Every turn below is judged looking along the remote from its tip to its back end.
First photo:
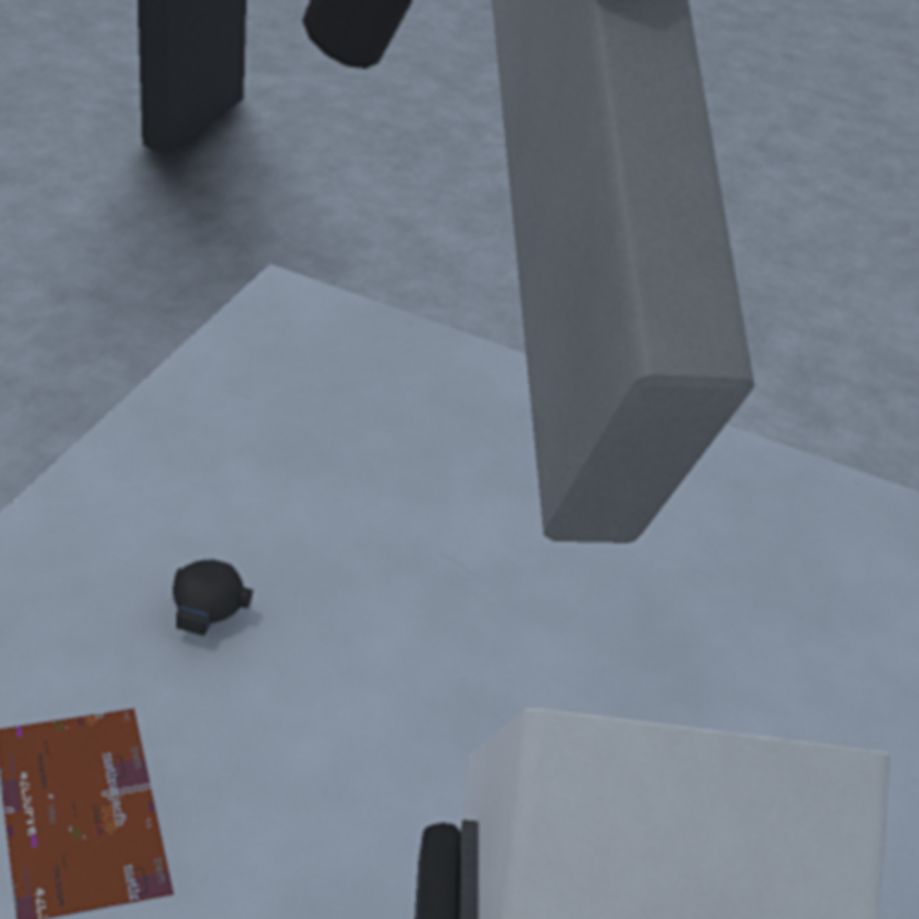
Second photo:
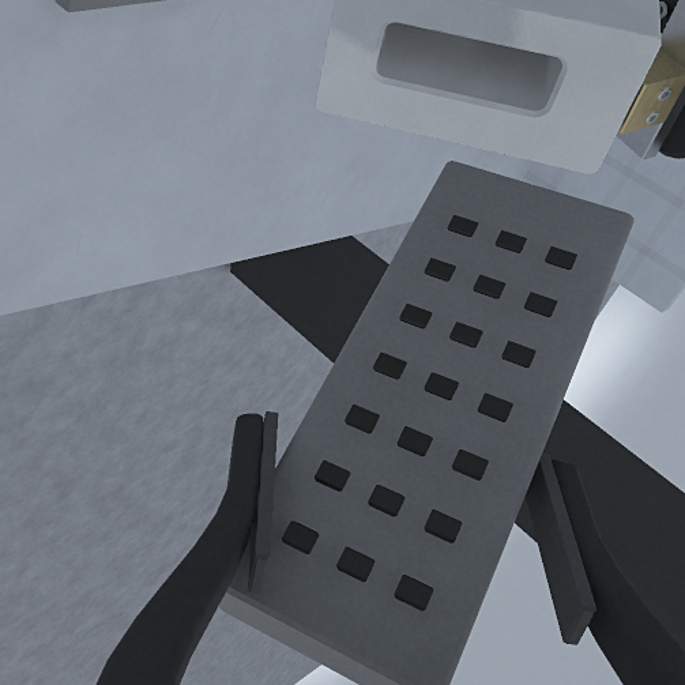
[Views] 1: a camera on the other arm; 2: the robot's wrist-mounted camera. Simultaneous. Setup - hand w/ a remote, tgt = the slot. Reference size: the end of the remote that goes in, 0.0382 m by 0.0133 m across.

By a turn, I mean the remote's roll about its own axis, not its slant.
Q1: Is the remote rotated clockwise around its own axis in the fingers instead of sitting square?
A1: yes

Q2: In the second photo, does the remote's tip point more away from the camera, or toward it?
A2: away

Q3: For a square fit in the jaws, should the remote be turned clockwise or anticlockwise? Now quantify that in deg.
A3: anticlockwise, 10°
